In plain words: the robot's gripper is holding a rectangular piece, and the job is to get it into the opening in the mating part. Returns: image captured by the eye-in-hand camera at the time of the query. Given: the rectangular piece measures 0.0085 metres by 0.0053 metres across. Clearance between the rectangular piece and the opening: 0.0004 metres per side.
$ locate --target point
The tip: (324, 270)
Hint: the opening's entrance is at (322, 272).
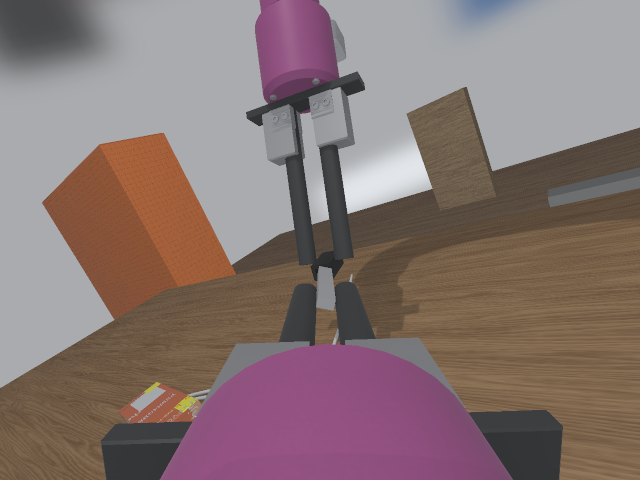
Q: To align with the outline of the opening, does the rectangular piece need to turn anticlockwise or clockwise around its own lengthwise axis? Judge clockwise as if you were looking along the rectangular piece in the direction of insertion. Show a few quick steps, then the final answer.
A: Across its tip, its midline runs from (318, 269) to (330, 272)
Matched to the opening, that would run from (318, 272) to (330, 269)
So it's rolled about 26° clockwise
So: anticlockwise

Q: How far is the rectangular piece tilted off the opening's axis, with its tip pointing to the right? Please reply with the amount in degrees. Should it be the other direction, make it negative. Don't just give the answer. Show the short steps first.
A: Tip at (324, 270)
50 mm back along its center line: (325, 292)
If it were straight, that would be at (296, 308)
The difference has a component of 27.0 px to the right
At about 1.8 px/mm, that's 27.0 / 1.8 = 15.0 mm
Its back end leans asin(15.0 / 50) = 17° that way, so its tip points to the left
So: -17

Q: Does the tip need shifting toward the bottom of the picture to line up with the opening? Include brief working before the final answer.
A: Tip at (324, 270), opening at (322, 272)
Gap along the axis ≈ 3.5 mm
Pushed straight in, it lands at (326, 268)
Its miss has a component of 3.9 px toward the top of the picture
Scale that way ≈ 1.34 px/mm
Offset = 3.9 / 1.34 = 2.9 mm
So: yes

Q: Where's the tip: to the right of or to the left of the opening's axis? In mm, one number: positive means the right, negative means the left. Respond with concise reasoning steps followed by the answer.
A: Tip at (324, 270), opening at (322, 272)
Gap along the axis ≈ 3.5 mm
Pushed straight in, it lands at (326, 268)
Its miss has a component of 4.0 px to the right
Scale that way ≈ 1.41 px/mm
Offset = 4.0 / 1.41 = 2.8 mm
So: 2.8

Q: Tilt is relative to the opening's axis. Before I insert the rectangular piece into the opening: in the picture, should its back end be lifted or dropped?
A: Dropped

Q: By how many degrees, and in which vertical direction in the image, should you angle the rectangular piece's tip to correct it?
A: 11° up

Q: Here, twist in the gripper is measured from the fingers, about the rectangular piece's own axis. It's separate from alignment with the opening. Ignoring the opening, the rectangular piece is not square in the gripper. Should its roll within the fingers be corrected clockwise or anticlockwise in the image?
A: Anticlockwise

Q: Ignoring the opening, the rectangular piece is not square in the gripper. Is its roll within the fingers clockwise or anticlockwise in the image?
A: Clockwise
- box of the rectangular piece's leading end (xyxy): [317, 265, 331, 275]
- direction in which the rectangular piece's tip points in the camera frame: [0.00, -0.14, 0.99]
